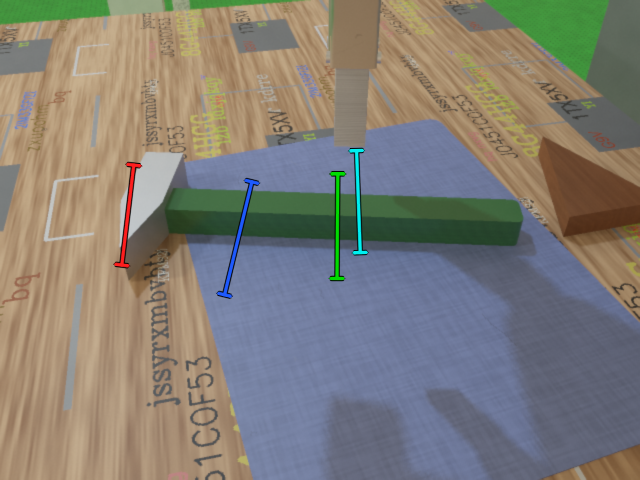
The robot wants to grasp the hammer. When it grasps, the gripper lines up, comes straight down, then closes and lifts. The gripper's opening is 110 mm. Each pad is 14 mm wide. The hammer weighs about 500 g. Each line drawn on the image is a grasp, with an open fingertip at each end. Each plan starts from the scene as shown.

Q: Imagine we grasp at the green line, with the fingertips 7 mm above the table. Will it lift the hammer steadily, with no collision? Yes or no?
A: No

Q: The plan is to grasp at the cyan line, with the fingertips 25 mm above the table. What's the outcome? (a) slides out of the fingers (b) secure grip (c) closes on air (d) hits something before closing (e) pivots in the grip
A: c

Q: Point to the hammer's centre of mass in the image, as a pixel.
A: (176, 204)
